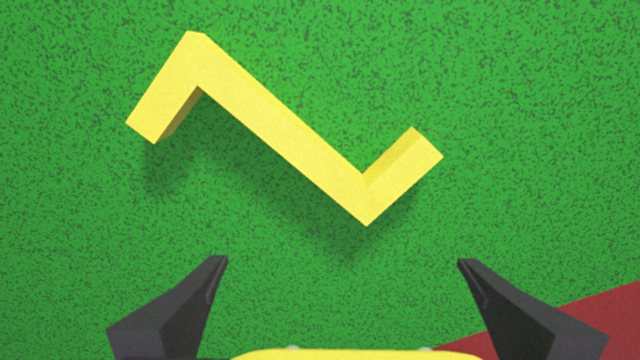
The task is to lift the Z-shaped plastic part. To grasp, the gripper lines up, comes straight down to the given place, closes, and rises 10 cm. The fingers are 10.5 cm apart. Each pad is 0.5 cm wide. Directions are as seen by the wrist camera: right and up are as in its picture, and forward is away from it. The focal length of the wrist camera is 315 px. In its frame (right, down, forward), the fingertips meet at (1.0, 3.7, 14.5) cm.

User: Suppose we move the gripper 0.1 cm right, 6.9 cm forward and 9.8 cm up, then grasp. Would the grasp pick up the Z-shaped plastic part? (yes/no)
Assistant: no
